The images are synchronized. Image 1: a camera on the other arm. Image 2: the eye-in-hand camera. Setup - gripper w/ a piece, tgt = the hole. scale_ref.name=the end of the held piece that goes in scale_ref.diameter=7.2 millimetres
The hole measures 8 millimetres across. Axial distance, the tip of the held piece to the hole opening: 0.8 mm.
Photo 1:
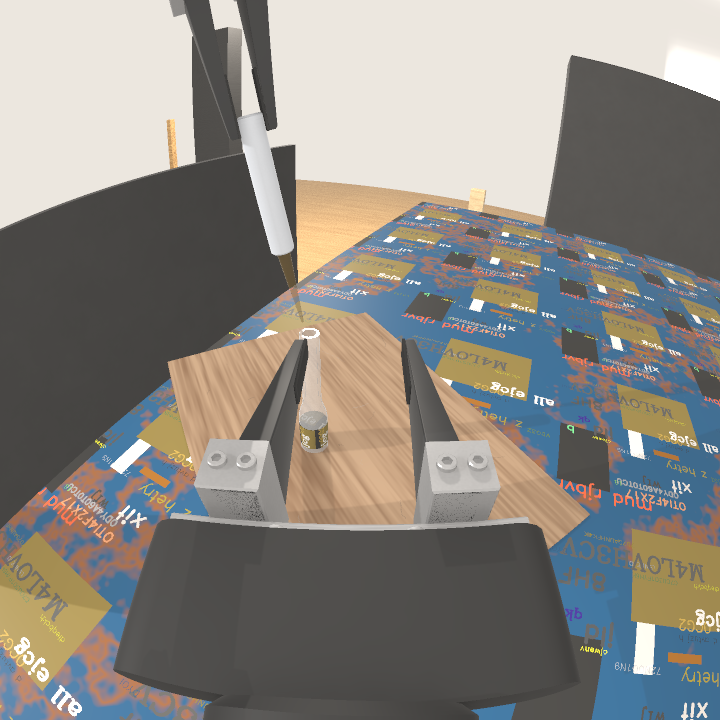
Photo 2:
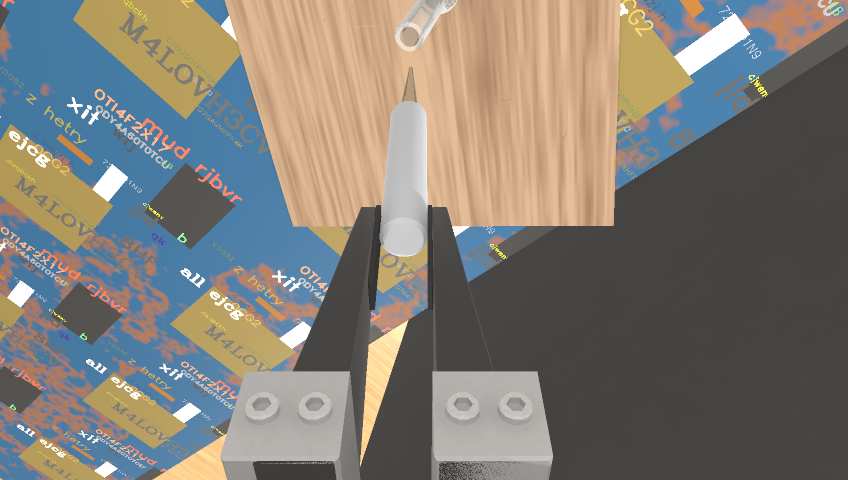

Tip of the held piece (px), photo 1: [302, 321]
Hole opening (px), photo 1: [309, 333]
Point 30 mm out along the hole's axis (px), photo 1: [307, 283]
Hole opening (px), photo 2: [409, 36]
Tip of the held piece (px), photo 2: [410, 68]
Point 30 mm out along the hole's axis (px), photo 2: [390, 64]
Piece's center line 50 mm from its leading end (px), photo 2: [408, 122]
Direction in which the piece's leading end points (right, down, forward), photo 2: [0.00, -0.59, 0.81]
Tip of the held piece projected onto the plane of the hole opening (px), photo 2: [411, 67]
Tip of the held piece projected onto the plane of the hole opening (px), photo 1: [302, 322]
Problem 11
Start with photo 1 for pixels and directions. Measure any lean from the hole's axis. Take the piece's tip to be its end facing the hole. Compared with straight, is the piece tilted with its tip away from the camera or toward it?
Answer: It's tilted with its tip away from the camera.
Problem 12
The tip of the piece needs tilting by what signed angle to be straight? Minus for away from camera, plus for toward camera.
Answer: +3°
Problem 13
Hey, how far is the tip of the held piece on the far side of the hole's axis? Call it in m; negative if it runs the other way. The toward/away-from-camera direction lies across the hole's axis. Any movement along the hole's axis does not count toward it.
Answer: 0.0121
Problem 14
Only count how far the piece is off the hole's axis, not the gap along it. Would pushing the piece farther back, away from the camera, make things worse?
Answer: Yes
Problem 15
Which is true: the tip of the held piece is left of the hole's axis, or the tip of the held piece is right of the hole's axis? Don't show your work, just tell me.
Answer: Left
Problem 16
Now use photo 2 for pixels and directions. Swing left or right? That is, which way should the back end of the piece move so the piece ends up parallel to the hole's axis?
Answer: Left
